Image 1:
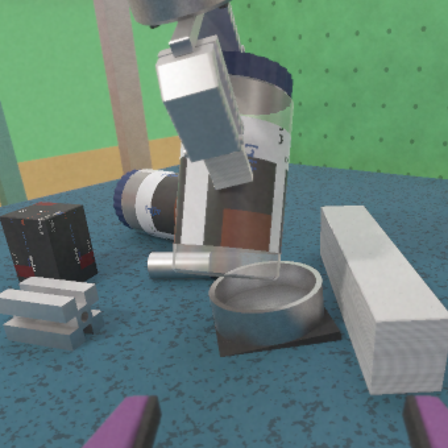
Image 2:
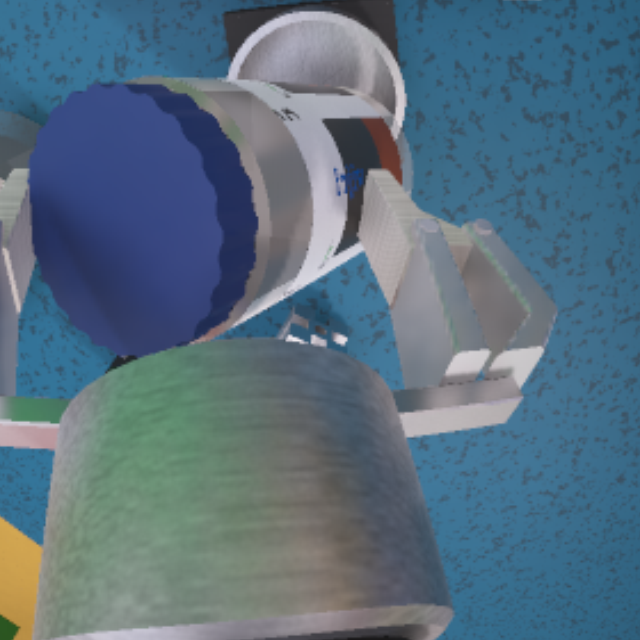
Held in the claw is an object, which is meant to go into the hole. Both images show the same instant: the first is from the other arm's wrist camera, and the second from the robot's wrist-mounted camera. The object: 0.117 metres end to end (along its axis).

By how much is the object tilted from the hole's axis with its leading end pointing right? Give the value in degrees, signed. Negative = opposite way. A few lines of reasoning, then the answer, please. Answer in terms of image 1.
Leading end at [225, 275]
50 mm back along its center line: [232, 191]
If it were straight, that would be at [210, 193]
The difference has a component of 21.0 px right
At about 1.76 px/mm, that's 21.0 / 1.76 = 11.9 mm
Its back end leans asin(11.9 / 50) = 14° that way, so its leading end points left
Answer: -14

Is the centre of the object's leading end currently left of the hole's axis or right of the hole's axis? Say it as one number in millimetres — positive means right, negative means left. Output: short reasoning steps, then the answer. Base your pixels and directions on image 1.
Leading end at [225, 275], hole at [265, 284]
Gap along the axis ≈ 13.6 mm
Pushed straight in, it lands at [229, 295]
Its miss has a component of 37.2 px left
Scale that way ≈ 1.61 px/mm
Offset = 37.2 / 1.61 = 23.1 mm
Answer: -23.1

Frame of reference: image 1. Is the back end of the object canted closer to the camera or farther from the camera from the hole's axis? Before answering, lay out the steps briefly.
If it were straight, the object would be seen about 66° from end-on
It's seen about 89° from end-on
Its back end leans 89 - 66 = 23° farther from the camera, so its leading end points closer to the camera
Answer: Farther

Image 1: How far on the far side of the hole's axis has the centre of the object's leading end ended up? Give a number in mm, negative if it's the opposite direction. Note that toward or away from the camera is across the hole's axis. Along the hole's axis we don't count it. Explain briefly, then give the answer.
Image 1: leading end at [225, 275], hole at [265, 284]
Image 2: leading end at [335, 169], hole at [314, 101]
Let g be the gap along the axis, d the offset away from image 1's camera, and s the offset to the right in image 1
s ≈ -23.1 mm
In image 1 it looks 8.1 mm out along the axis: 0.9 g + 0.44 d + 0.02 s = 8.1
In image 2 it looks 12.5 mm across the axis (right is positive): -0.98 d - 0.19 s = 12.5
Solving: g = 13.6 mm, d = -8.3 mm
Answer: -8.3
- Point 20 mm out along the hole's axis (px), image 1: [261, 255]
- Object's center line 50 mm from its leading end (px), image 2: [269, 185]
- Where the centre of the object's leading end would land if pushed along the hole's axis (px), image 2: [335, 157]

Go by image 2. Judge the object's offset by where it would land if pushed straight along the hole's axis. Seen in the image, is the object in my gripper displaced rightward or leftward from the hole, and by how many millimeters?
Rightward, 10.5 mm
